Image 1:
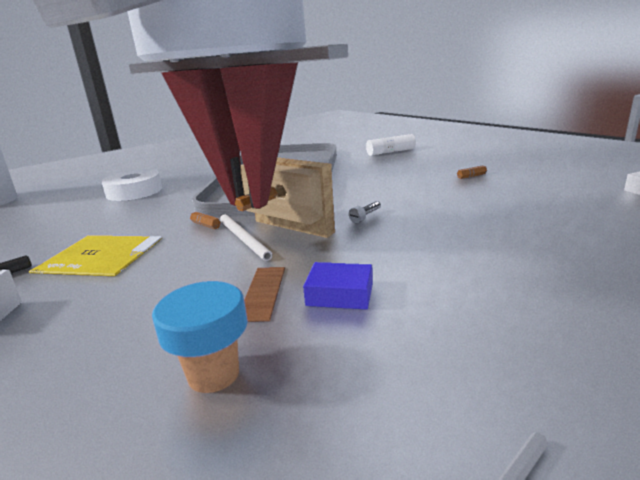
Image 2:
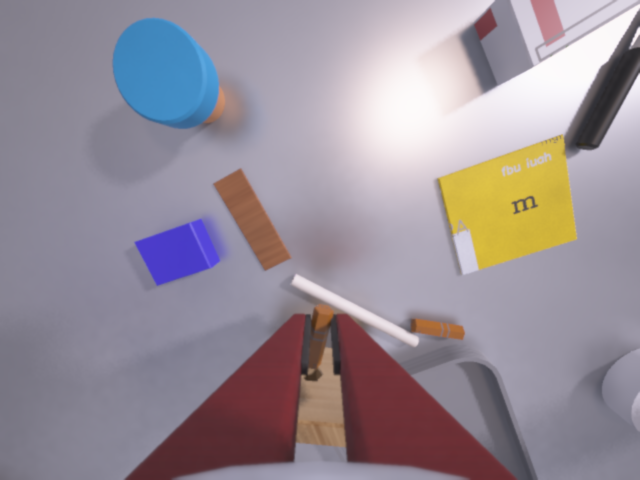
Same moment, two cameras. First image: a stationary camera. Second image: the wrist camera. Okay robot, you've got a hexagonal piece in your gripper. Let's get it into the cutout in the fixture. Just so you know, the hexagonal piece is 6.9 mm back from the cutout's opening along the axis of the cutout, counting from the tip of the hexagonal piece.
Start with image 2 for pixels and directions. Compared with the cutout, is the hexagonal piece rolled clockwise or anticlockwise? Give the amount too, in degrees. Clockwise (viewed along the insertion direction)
1 deg anticlockwise
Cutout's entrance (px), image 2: [311, 372]
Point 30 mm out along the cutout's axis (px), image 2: [317, 313]
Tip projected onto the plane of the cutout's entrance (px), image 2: [310, 376]
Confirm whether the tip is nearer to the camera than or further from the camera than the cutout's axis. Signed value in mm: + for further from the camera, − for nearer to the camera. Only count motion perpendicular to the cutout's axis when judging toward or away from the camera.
-2
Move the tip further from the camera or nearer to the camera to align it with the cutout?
Further
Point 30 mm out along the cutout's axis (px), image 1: [246, 206]
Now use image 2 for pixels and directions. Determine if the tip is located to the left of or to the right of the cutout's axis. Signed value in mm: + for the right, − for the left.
0
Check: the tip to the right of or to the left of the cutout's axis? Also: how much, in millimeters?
0 mm
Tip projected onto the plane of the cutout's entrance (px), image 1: [280, 188]
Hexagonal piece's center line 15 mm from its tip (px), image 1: [254, 199]
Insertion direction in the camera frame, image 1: [0.58, -0.36, 0.73]
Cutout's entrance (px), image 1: [280, 191]
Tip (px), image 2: [311, 363]
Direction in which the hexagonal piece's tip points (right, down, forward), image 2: [-0.21, 0.95, 0.22]
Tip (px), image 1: [273, 191]
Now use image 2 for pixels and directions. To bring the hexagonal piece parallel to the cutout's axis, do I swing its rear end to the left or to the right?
Left
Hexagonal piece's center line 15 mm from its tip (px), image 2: [318, 333]
